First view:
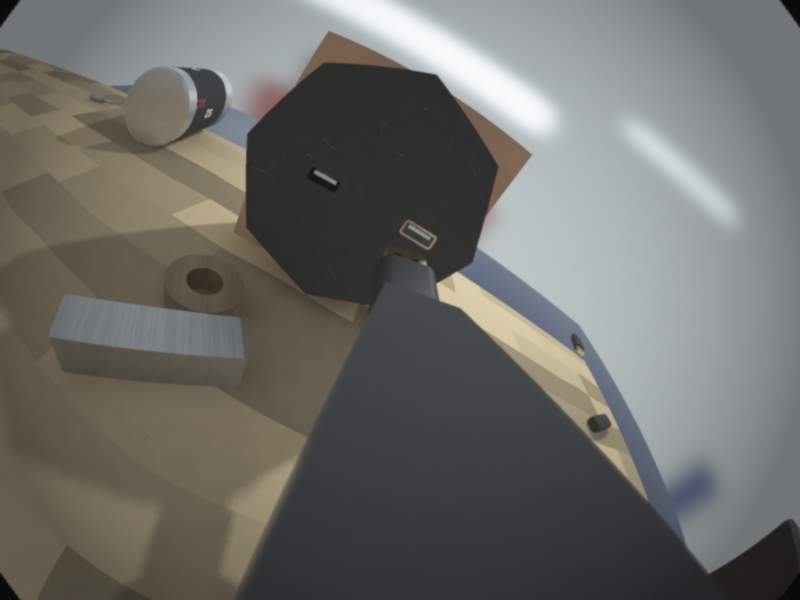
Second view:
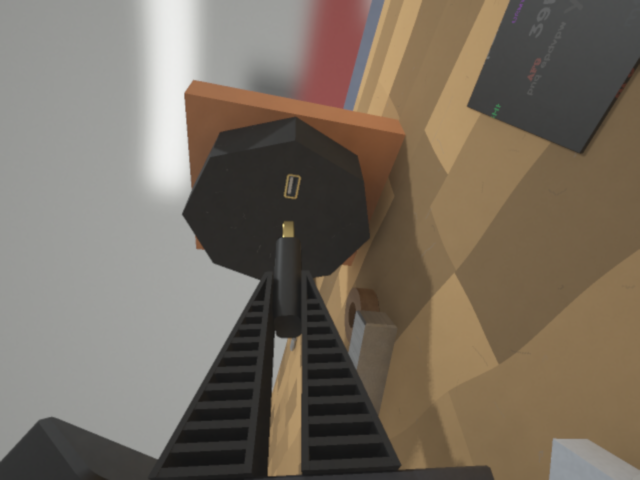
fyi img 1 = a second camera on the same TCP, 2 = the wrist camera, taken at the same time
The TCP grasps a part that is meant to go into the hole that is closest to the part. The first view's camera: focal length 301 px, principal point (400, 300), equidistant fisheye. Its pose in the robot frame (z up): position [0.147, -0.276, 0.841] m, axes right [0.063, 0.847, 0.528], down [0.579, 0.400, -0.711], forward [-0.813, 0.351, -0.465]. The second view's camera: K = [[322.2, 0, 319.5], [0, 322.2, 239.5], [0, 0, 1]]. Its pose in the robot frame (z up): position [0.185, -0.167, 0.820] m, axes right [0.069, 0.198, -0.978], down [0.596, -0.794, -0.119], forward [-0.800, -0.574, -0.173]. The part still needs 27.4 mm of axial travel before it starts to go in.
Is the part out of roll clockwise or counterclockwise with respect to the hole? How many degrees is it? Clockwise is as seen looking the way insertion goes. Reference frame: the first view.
Counterclockwise, 12°
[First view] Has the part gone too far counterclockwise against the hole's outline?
Yes
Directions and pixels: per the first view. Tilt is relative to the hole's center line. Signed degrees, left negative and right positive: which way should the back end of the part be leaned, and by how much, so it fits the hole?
-3°
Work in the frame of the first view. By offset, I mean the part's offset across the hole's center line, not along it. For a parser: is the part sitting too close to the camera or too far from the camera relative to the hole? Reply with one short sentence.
It is too close to the camera.
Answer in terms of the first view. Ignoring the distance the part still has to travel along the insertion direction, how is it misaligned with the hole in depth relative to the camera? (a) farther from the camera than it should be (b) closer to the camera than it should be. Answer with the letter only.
b
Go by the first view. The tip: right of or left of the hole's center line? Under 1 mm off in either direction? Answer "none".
Left
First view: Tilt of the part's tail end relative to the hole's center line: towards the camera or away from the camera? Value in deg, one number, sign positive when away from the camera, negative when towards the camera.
2
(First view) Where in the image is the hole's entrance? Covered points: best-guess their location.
(418, 234)
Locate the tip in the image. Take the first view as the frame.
(404, 256)
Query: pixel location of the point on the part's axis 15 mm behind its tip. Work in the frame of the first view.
(404, 281)
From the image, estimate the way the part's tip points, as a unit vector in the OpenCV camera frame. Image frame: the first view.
[0.01, -0.55, 0.83]
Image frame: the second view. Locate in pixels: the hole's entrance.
(292, 186)
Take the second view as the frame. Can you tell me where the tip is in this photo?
(289, 231)
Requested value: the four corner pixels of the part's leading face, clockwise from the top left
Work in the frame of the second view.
(283, 221), (293, 220), (295, 241), (285, 242)
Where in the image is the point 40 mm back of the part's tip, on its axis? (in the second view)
(288, 303)
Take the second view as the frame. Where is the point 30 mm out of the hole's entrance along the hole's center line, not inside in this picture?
(290, 227)
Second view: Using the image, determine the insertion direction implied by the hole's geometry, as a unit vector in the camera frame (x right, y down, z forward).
[-0.04, -0.70, 0.72]
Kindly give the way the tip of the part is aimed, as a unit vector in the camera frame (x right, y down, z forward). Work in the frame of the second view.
[-0.06, -0.66, 0.75]
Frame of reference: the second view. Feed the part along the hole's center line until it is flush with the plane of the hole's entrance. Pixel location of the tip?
(290, 195)
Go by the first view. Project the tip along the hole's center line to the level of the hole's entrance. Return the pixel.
(406, 228)
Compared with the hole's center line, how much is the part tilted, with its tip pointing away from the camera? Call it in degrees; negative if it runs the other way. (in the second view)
3
